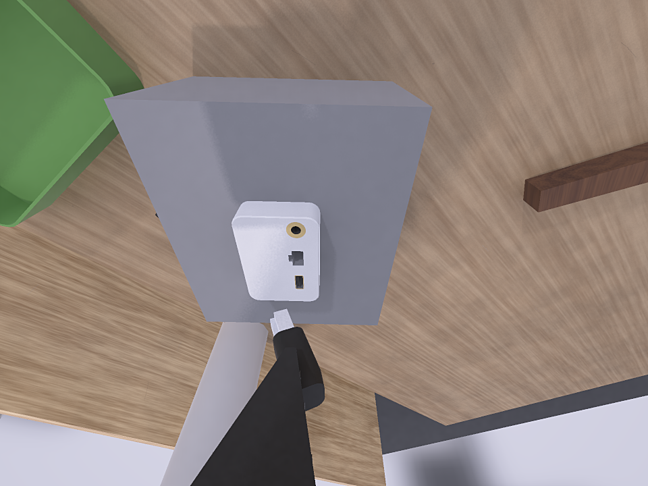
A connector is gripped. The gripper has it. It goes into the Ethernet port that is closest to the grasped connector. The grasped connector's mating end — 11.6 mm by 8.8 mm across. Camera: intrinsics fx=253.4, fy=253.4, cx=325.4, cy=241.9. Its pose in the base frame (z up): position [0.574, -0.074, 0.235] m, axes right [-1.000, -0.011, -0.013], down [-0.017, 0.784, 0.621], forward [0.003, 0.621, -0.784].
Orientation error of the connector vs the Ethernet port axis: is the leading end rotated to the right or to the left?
left

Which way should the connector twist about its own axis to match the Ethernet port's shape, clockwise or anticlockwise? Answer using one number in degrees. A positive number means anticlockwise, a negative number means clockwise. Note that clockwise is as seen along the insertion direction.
0

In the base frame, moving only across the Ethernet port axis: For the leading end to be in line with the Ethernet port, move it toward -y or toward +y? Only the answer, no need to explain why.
-y

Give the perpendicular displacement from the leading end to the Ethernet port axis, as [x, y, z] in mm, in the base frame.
[-4.1, -2.4, 0.0]

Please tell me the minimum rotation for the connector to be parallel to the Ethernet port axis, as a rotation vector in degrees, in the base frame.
[-14, 23, 0]

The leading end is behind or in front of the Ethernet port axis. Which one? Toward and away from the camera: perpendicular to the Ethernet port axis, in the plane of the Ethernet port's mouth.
behind

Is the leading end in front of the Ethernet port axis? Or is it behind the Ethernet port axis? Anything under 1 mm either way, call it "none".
behind

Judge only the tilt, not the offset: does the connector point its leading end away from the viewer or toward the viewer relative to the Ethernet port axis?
away

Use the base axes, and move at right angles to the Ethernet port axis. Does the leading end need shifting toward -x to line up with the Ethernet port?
yes
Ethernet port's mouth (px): [297, 258]
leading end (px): [281, 319]
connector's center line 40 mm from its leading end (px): [305, 388]
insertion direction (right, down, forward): [0.01, -0.62, 0.78]
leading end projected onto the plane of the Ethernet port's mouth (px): [291, 261]
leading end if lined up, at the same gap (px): [289, 316]
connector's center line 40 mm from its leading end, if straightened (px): [265, 410]
